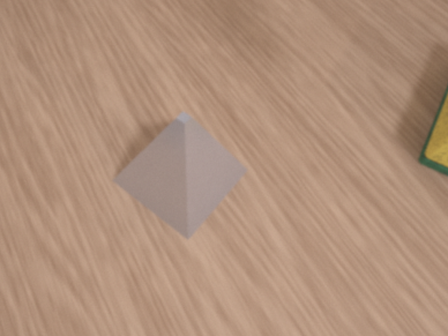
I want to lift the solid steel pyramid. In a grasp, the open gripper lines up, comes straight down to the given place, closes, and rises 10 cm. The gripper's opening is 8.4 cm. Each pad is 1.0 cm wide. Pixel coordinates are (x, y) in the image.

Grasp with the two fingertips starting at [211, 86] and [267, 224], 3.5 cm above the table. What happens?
The fingers miss it, and close on air.
